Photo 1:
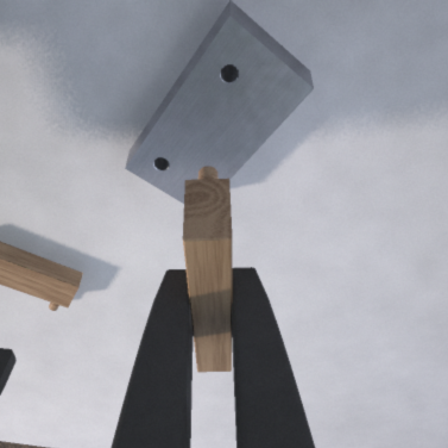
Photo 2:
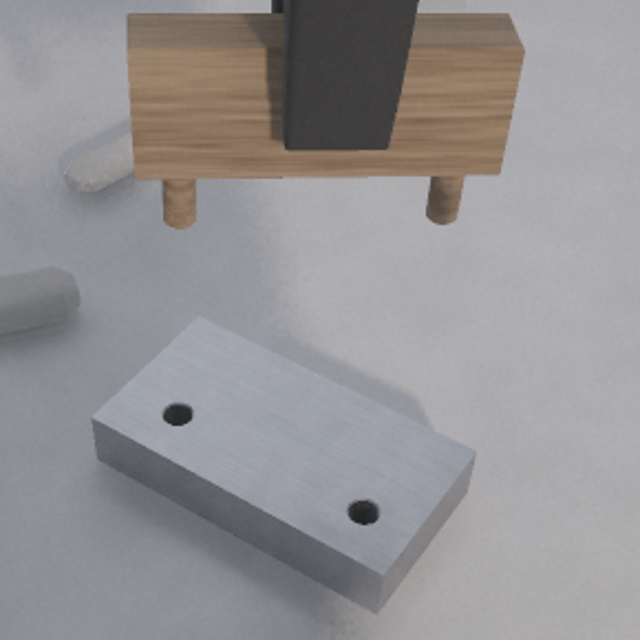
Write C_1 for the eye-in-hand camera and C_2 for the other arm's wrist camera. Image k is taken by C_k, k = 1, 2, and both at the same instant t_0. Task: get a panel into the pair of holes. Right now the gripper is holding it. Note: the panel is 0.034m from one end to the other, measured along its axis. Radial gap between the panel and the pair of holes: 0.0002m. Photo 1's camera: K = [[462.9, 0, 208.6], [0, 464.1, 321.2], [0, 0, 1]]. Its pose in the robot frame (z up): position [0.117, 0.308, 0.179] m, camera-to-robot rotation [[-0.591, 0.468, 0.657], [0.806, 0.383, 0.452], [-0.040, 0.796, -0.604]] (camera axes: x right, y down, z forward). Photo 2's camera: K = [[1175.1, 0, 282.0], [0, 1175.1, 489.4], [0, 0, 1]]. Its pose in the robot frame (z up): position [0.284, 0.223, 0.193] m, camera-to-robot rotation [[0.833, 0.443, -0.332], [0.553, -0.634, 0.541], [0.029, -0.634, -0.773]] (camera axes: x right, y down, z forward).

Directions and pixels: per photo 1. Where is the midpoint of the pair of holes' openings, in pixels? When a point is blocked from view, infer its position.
x=192, y=123

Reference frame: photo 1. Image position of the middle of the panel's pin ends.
x=210, y=233

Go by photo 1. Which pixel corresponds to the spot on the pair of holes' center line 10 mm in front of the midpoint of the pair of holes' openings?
x=190, y=137

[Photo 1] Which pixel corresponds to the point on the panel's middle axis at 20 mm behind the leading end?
x=211, y=280

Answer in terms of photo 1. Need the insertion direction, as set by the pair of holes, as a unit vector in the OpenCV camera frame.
[0.04, -0.80, 0.60]

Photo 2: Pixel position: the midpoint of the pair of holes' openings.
x=267, y=461

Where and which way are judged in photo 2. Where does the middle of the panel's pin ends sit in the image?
x=311, y=219

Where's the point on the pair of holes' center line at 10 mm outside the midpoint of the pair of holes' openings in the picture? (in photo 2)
x=268, y=427

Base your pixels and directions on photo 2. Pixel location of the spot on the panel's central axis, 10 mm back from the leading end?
x=315, y=168

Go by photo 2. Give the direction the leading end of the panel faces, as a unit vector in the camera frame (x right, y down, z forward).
[-0.04, 0.67, 0.74]

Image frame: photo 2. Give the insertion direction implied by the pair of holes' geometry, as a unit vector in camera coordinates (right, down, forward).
[-0.03, 0.63, 0.77]

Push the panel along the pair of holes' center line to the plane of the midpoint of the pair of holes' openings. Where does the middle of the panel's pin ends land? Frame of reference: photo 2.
x=299, y=427

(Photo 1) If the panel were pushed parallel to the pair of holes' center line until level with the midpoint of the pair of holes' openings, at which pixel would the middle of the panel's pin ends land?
x=216, y=140

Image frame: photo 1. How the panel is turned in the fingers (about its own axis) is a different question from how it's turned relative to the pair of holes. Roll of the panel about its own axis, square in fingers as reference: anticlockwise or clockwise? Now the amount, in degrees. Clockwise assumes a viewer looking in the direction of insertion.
0°

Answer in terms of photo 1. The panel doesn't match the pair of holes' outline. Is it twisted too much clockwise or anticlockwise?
anticlockwise

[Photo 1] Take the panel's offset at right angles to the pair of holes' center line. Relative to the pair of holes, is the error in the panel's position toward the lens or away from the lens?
Away from the lens

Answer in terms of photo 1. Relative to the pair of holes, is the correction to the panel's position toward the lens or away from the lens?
Toward the lens

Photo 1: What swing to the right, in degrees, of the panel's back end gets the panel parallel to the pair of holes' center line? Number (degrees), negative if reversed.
-3

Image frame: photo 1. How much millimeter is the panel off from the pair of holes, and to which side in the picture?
9.5 mm to the right

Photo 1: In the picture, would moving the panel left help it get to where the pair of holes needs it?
Yes

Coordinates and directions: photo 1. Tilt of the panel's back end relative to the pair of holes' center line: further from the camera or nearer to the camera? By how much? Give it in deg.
1° further

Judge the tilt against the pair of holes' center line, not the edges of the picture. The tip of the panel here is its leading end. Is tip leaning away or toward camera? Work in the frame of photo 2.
toward
